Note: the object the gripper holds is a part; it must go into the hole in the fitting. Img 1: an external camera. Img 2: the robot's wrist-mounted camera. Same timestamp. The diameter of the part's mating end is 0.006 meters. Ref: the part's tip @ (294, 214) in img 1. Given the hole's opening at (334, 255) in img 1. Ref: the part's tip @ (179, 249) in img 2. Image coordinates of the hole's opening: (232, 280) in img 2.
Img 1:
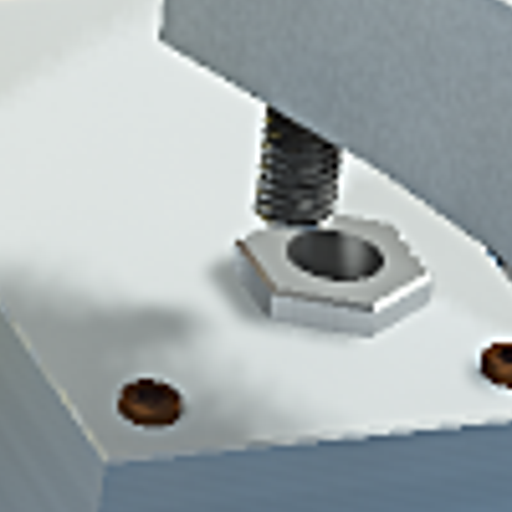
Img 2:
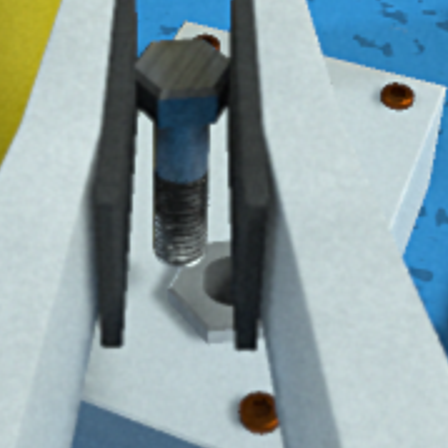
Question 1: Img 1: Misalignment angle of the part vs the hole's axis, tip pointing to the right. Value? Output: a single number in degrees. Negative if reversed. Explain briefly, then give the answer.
Tip at (294, 214)
10 mm back along its center line: (308, 91)
If it were straight, that would be at (313, 96)
The difference has a component of 5.6 px to the left
At about 14.13 px/mm, that's 5.6 / 14.13 = 0.4 mm
Its top leans asin(0.4 / 10) = 2° that way, so its tip points to the right
Final answer: 2

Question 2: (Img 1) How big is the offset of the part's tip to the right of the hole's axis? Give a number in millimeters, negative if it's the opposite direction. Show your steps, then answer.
Tip at (294, 214), hole at (334, 255)
Gap along the axis ≈ 5.8 mm
Pushed straight in, it lands at (283, 281)
Its miss has a component of 46.6 px to the left
Scale that way ≈ 13.89 px/mm
Offset = 46.6 / 13.89 = 3.4 mm
Final answer: -3.4

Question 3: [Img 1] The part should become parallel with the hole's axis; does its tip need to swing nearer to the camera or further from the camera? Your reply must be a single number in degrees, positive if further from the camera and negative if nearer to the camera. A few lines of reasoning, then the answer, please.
If it were straight, the part would be seen about 59° from end-on
It's seen about 63° from end-on
Its top leans 63 - 59 = 4° further from the camera, so its tip points nearer to the camera
Final answer: 4

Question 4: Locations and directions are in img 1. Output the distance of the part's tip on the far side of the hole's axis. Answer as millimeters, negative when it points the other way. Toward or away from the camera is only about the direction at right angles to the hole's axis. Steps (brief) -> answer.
Img 1: tip at (294, 214), hole at (334, 255)
Img 2: tip at (179, 249), hole at (232, 280)
Let g be the gap along the axis, d the offset away from img 1's camera, and s the offset to the right in img 1
s ≈ -3.4 mm
In img 1 it looks 2.5 mm out along the axis: 0.86 g + 0.51 d = 2.5
In img 2 it looks -5.9 mm across the axis (right is positive): 0.74 d + 0.67 s = -5.9
Solving: g = 5.8 mm, d = -4.9 mm
Final answer: -4.9
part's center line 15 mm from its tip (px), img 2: (181, 145)
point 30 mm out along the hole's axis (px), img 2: (237, 80)
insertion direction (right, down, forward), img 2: [0.04, 0.77, 0.64]
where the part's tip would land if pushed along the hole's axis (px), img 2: (180, 283)
